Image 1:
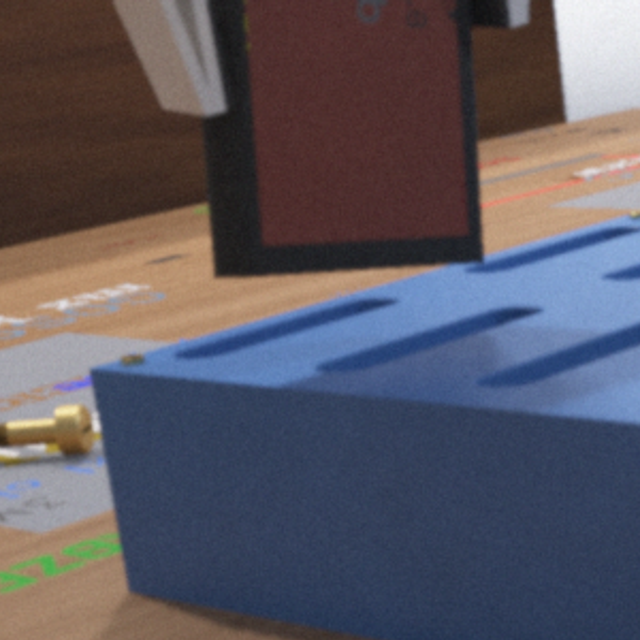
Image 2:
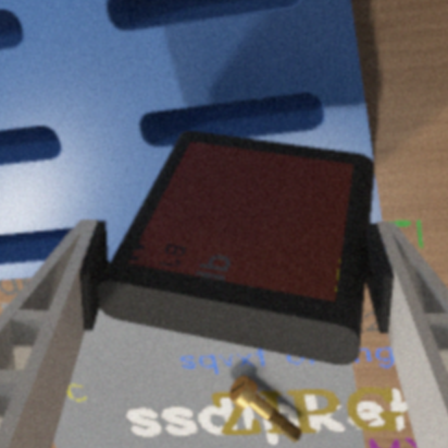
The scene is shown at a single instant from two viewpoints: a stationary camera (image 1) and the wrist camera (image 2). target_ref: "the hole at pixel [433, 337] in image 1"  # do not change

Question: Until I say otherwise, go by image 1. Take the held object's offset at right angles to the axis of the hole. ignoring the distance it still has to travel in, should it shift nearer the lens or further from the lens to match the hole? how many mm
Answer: further from the lens, 5.4 mm

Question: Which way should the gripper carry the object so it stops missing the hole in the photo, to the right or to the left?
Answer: It should carry it to the right.

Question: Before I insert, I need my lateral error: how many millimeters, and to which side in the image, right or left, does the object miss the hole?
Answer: 12.1 mm, left

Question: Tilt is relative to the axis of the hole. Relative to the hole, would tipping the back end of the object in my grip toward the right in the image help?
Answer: No

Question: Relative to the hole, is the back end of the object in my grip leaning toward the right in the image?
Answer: Yes

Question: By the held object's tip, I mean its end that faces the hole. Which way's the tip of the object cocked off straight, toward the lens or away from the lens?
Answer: Toward

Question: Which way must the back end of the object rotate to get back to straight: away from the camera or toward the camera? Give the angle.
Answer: Toward the camera, 7.8°

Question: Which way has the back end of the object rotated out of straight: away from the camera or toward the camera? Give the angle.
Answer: Away from the camera, 7.8°
